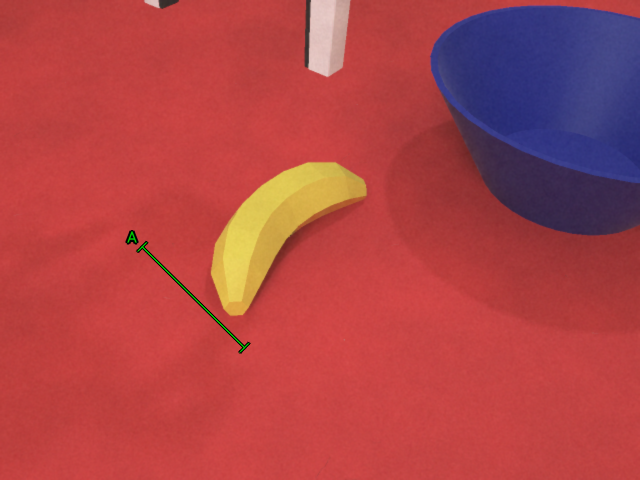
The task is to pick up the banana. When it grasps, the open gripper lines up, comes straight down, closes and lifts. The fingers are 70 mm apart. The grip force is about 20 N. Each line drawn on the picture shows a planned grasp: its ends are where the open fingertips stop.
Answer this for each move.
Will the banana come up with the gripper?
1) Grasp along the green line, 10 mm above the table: No.
